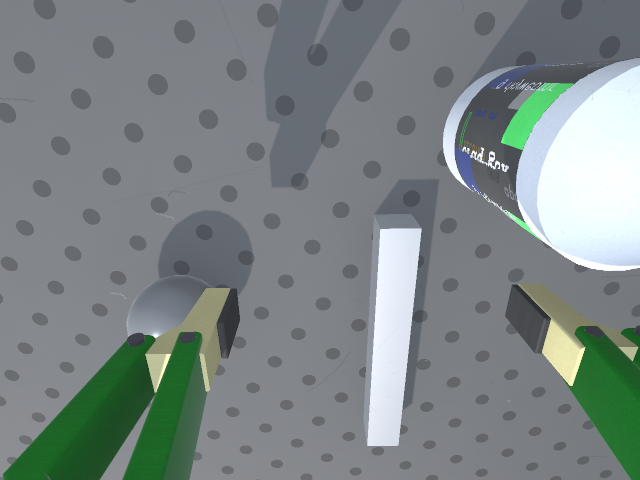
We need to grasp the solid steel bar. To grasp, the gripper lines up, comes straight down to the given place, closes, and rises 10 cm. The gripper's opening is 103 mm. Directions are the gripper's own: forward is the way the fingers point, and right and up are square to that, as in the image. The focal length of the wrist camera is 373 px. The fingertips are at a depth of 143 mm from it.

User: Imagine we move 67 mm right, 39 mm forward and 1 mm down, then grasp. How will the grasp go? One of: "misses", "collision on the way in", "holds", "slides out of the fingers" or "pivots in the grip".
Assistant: collision on the way in
